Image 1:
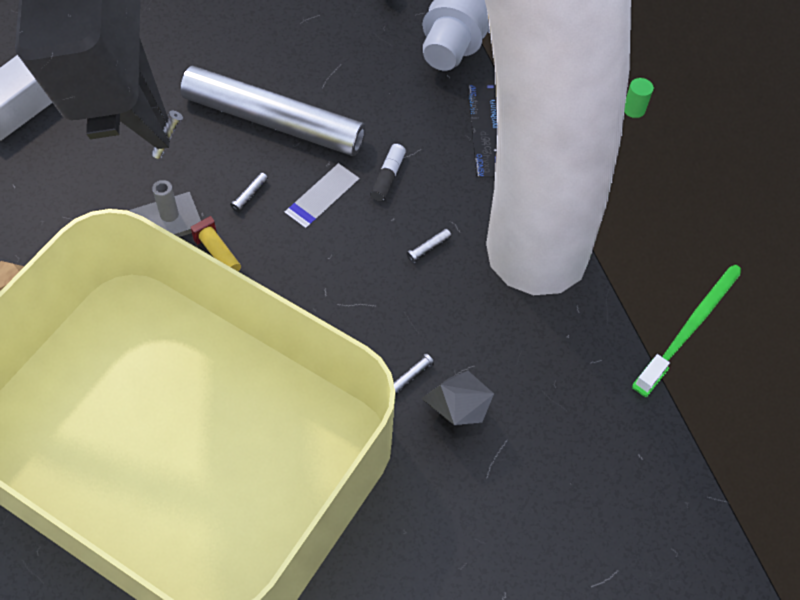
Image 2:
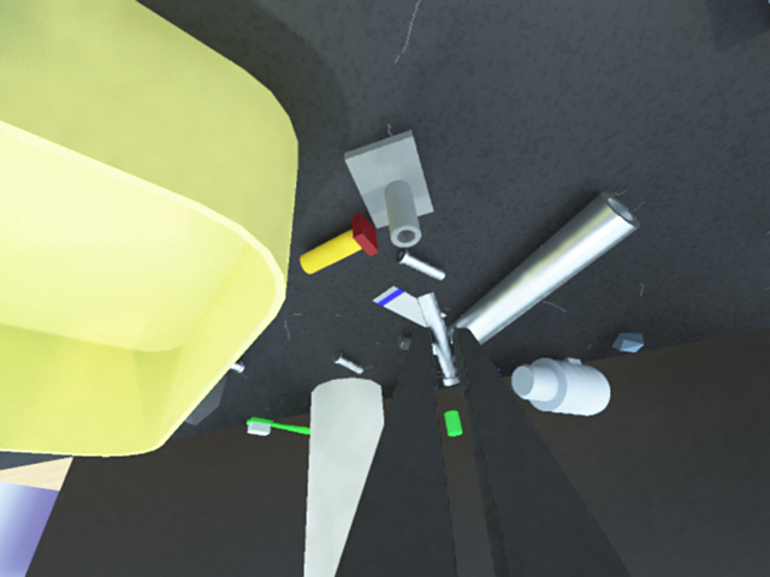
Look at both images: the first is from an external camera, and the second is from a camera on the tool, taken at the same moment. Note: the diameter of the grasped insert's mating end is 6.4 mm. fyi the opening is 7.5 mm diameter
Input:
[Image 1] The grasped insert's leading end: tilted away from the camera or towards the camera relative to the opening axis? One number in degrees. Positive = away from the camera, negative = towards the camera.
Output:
-10
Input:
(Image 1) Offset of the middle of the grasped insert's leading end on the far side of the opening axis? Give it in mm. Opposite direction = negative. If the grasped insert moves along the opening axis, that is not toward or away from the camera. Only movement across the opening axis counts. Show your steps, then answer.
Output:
Image 1: leading end at (156, 155), opening at (162, 187)
Image 2: leading end at (424, 295), opening at (406, 237)
Let g be the gap along the axis, d the offset away from image 1's camera, and s the offset to the right in image 1
s ≈ 2.0 mm
In image 1 it looks 20.1 mm out along the axis: 0.61 g + 0.79 d = 20.1
In image 2 it looks 2.9 mm across the axis (right is positive): 1.0 d + 0.06 s = 2.9
Solving: g = 29.4 mm, d = 2.8 mm
So: 2.8
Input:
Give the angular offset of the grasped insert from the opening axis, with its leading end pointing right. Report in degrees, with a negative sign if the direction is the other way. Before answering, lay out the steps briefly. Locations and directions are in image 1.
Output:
Leading end at (156, 155)
30 mm back along its center line: (174, 118)
If it were straight, that would be at (148, 123)
The difference has a component of 27.5 px right
At about 1.69 px/mm, that's 27.5 / 1.69 = 16.3 mm
Its rear end leans asin(16.3 / 30) = 33° that way, so its leading end points left
So: -33
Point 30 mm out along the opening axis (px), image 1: (154, 158)
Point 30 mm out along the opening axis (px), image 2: (416, 296)
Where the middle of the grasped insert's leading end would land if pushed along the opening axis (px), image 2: (413, 239)
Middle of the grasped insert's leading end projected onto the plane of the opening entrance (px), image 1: (164, 183)
